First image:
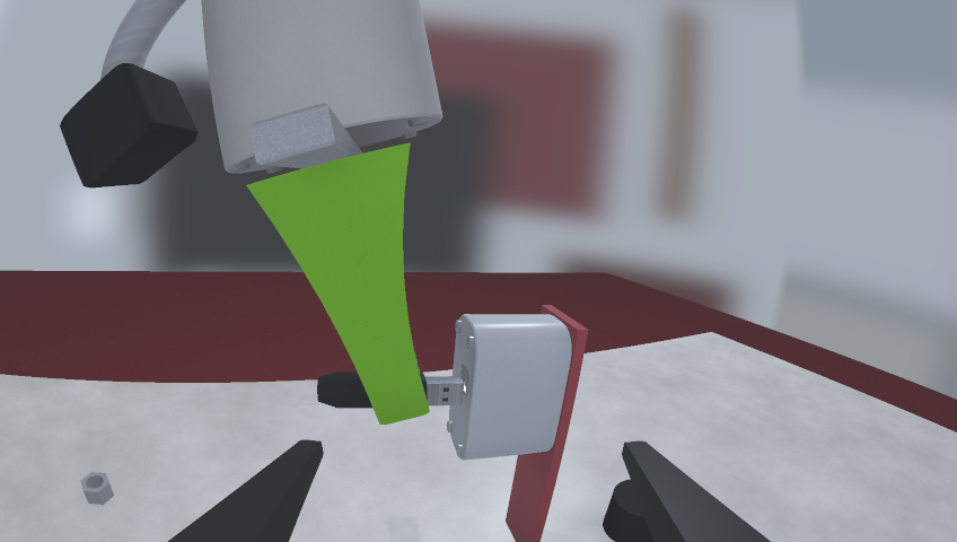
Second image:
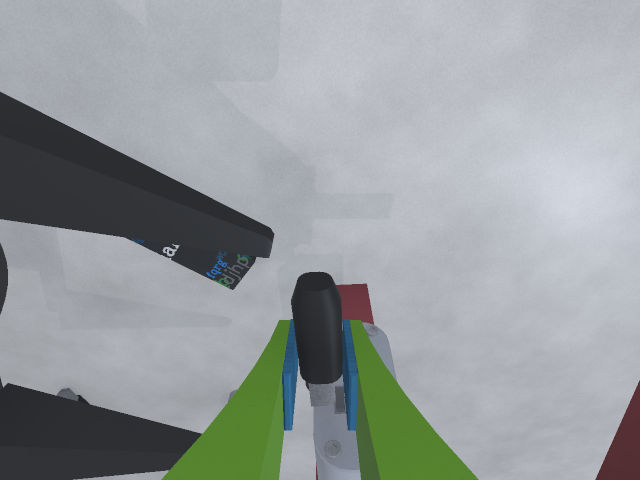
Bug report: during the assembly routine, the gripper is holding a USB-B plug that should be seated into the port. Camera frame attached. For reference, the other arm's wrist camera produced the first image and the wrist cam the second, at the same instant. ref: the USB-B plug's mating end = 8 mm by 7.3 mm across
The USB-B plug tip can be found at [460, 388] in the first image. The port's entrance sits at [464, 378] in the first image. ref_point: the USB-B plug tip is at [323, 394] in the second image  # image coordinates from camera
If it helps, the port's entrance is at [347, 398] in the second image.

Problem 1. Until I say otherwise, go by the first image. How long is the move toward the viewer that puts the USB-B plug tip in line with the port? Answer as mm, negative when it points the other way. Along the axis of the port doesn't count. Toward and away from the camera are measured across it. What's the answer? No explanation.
-7
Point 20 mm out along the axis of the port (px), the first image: [405, 379]
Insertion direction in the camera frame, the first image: [0.96, 0.04, 0.29]
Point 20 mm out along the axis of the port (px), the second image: [347, 357]
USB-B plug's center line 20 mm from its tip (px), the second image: [320, 351]
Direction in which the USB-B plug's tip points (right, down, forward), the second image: [0.05, 0.83, 0.56]
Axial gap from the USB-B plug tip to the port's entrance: 3 mm
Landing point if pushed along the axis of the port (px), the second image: [323, 400]
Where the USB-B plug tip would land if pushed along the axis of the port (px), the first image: [469, 388]
